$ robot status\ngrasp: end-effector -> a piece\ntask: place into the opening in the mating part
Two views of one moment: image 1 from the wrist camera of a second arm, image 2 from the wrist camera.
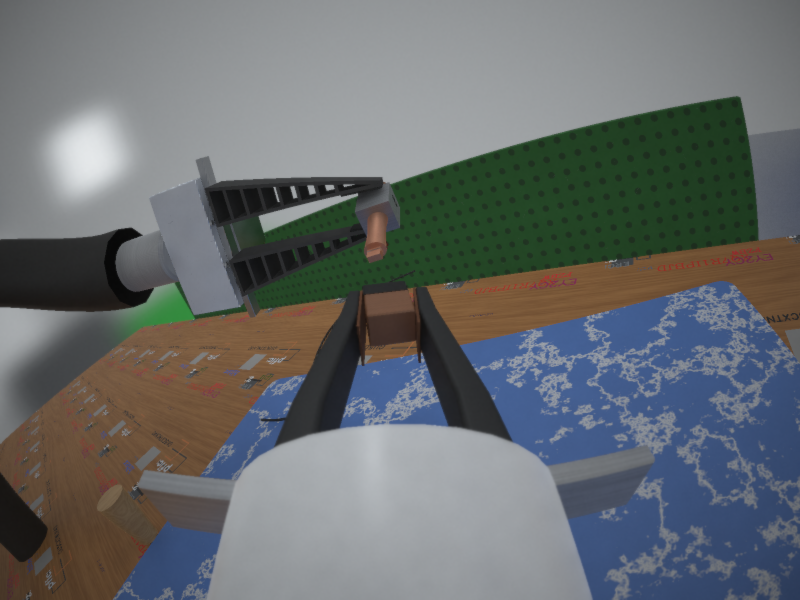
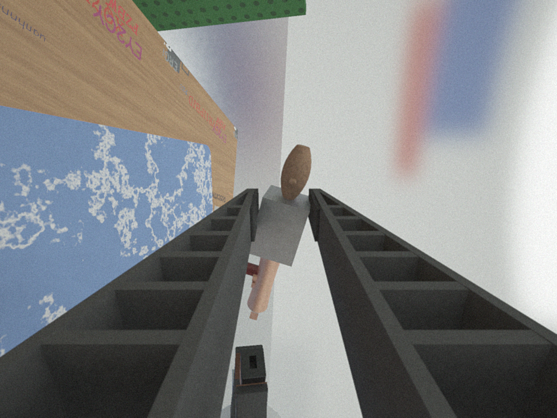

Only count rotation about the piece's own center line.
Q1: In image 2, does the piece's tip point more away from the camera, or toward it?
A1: away
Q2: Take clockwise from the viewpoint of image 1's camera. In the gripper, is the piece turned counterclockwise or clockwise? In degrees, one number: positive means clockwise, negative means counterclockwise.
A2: -8.2
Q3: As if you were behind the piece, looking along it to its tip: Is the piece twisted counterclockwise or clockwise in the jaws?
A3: clockwise
